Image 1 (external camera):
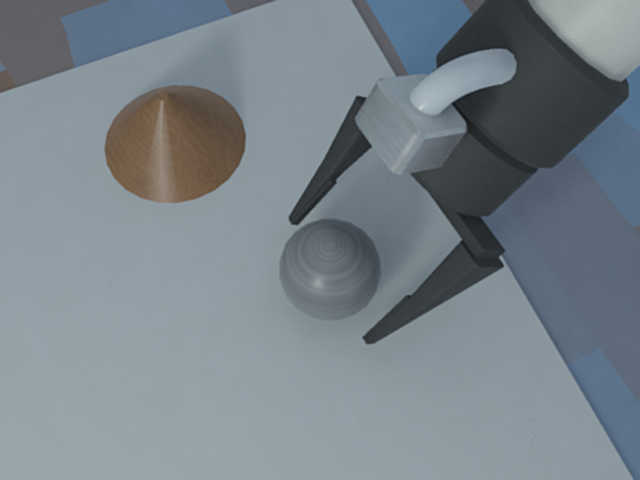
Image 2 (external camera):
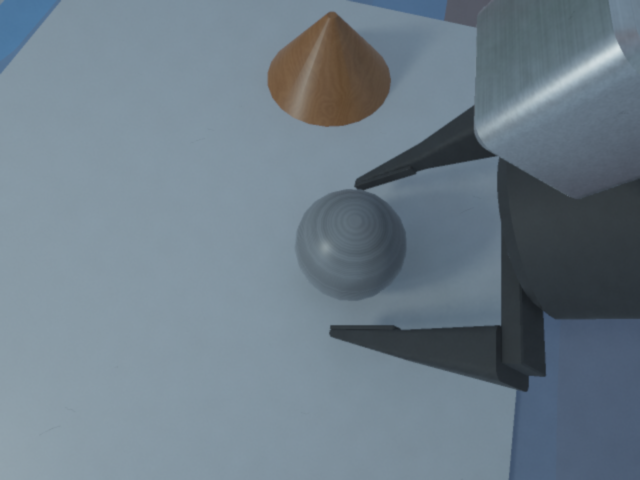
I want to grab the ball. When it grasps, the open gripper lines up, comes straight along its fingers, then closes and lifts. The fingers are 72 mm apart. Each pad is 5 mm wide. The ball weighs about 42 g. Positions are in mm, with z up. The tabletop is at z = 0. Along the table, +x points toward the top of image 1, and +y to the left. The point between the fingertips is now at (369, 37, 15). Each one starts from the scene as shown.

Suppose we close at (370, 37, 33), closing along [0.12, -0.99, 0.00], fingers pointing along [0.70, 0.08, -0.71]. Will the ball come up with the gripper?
Yes

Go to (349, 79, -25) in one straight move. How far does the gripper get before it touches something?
About 22 mm

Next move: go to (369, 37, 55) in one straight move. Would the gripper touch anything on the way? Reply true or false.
false
